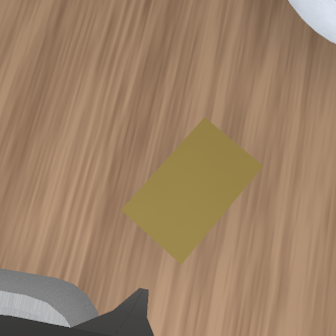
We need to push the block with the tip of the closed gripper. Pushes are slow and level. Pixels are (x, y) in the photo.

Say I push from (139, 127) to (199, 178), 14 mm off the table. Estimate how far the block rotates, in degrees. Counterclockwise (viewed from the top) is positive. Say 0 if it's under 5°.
-18
